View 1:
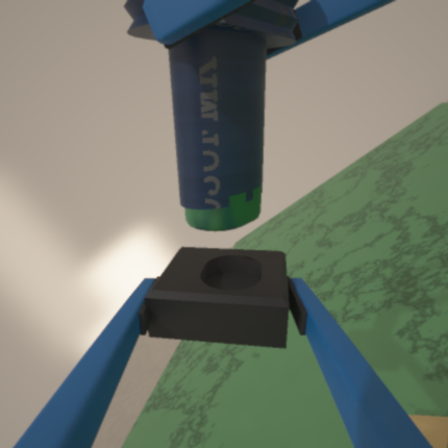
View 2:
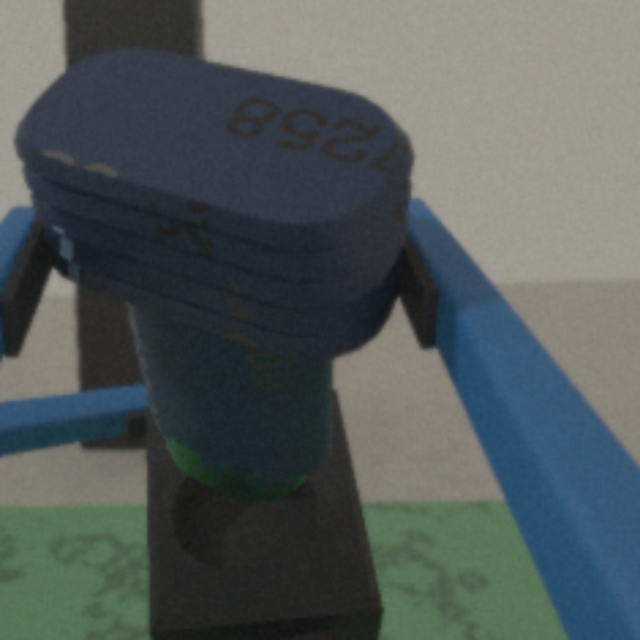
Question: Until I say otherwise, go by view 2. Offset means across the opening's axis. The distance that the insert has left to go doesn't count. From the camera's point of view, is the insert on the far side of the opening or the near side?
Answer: The far side
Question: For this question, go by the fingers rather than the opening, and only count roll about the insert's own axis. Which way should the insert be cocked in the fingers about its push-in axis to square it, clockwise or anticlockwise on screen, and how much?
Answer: anticlockwise, 27°
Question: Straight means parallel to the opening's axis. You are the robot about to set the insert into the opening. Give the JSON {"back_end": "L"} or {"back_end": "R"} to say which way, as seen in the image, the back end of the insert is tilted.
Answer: {"back_end": "L"}
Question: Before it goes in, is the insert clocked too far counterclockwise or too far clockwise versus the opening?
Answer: clockwise
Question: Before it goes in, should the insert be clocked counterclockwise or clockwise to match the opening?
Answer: counterclockwise
